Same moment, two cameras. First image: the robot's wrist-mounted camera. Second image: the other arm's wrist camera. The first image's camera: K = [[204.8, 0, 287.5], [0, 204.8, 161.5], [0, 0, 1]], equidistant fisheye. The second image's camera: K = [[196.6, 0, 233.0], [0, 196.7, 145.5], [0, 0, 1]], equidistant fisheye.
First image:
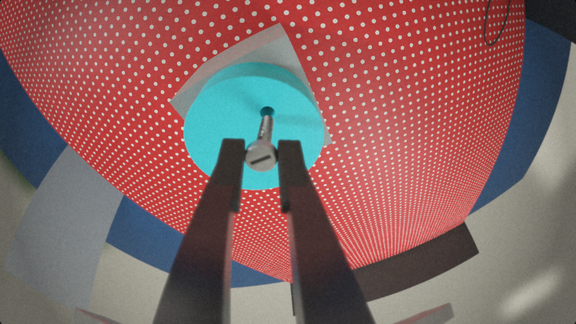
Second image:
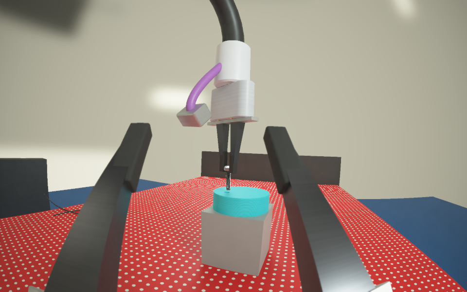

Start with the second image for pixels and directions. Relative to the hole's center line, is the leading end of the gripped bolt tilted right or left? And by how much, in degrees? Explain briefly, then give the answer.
Leading end at (228, 189)
30 mm back along its center line: (228, 173)
If it were straight, that would be at (228, 172)
The difference has a component of 0.6 px left
At about 0.58 px/mm, that's 0.6 / 0.58 = 1.0 mm
Its tail end leans asin(1.0 / 30) = 2° that way, so its leading end points right
So: 2 degrees right
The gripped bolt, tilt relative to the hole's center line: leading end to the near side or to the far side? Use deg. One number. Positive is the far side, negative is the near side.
8
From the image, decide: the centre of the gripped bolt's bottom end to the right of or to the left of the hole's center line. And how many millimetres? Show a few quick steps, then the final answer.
Leading end at (228, 189), hole at (226, 192)
Gap along the axis ≈ 4.3 mm
Pushed straight in, it lands at (228, 192)
Its miss has a component of 1.3 px right
Scale that way ≈ 0.57 px/mm
Offset = 1.3 / 0.57 = 2.3 mm
So: 2.3 mm right
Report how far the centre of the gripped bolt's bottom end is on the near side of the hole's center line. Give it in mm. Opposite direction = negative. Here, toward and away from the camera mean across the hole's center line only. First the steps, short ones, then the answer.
The second image: leading end at (228, 189), hole at (226, 192)
The first image: leading end at (267, 120), hole at (267, 112)
Let g be the gap along the axis, d the offset away from the second image's camera, and s the offset to the right in the second image
s ≈ 2.2 mm
In the second image it looks 4.7 mm out along the axis: 0.98 g + 0.22 d = 4.7
In the first image it looks 0.2 mm across the axis (right is positive): 0.74 d - 0.68 s = 0.2
Solving: g = 4.3 mm, d = 2.3 mm
So: -2.3
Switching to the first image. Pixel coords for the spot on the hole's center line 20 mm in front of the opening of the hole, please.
(267, 131)
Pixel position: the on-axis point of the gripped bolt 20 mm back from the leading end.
(264, 136)
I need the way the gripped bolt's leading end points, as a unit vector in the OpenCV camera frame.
[0.00, -0.60, 0.80]
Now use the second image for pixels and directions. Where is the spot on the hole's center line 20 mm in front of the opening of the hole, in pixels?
(227, 181)
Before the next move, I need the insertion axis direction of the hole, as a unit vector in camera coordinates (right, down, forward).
[-0.04, 1.00, -0.02]
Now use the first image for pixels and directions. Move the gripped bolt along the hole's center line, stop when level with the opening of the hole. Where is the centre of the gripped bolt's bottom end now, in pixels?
(267, 117)
